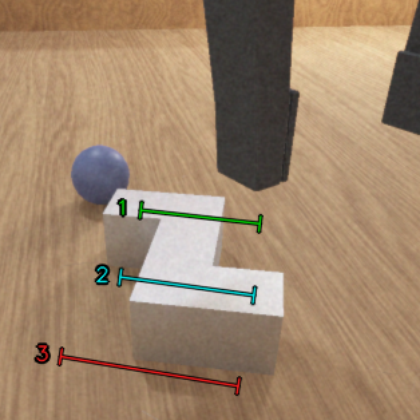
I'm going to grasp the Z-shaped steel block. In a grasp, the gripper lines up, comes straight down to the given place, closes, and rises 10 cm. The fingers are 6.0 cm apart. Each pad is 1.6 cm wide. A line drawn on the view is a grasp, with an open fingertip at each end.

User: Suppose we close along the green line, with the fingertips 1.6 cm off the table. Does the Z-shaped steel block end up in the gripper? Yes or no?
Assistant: No
